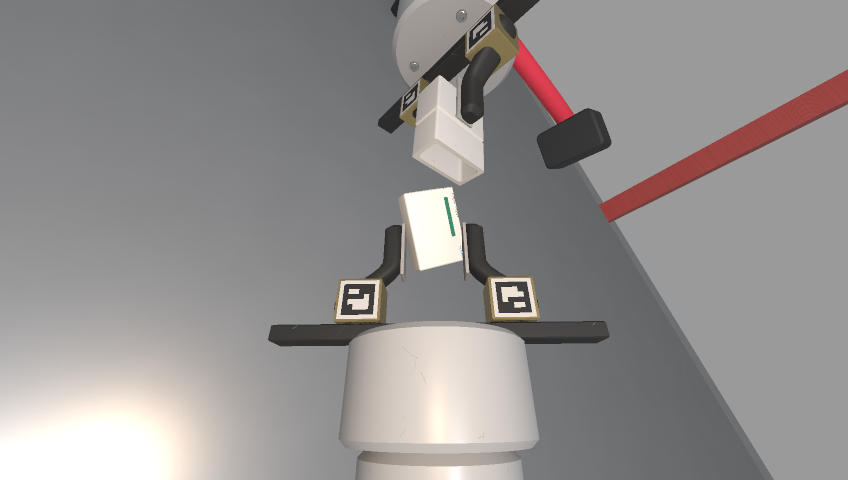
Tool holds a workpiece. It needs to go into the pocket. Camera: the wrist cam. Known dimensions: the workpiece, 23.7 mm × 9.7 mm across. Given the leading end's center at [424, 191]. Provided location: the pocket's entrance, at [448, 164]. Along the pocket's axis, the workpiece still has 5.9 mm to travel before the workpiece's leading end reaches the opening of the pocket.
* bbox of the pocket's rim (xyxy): [417, 142, 478, 182]
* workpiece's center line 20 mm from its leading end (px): [434, 235]
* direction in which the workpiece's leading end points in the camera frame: [-0.21, -0.98, 0.00]
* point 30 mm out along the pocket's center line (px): [446, 227]
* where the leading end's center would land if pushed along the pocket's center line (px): [425, 181]
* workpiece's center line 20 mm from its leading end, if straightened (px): [422, 231]
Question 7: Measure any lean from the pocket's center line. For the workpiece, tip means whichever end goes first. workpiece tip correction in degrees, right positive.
15.2
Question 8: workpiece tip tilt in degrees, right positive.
-15.2
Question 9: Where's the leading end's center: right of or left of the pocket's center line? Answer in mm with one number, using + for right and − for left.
-9.7
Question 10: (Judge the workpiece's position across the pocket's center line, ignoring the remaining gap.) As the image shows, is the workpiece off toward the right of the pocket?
No
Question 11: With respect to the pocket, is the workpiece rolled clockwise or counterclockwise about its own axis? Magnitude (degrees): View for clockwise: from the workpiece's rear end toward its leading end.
counterclockwise, 20.7°
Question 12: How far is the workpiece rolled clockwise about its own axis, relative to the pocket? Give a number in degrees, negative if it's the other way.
-20.7
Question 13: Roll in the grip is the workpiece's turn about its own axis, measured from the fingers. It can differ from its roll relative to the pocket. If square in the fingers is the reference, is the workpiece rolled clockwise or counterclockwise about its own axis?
clockwise
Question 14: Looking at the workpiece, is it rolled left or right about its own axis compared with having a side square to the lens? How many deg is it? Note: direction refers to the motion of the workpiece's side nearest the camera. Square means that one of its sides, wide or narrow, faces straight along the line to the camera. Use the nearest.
right, 24.0°
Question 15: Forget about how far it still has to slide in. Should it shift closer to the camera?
Yes
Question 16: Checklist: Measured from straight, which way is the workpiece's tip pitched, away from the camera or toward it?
The tip is pitched 25.9° toward the camera.
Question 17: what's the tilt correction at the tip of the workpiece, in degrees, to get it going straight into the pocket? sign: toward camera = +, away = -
-25.9°
